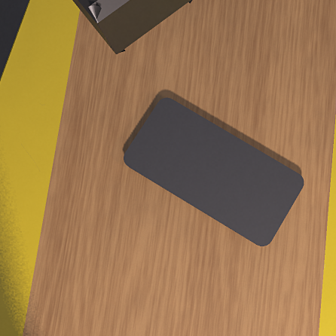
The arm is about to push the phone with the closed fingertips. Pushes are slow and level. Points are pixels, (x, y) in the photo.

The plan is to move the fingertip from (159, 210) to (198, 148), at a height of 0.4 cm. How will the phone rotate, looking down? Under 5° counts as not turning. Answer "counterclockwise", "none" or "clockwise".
clockwise
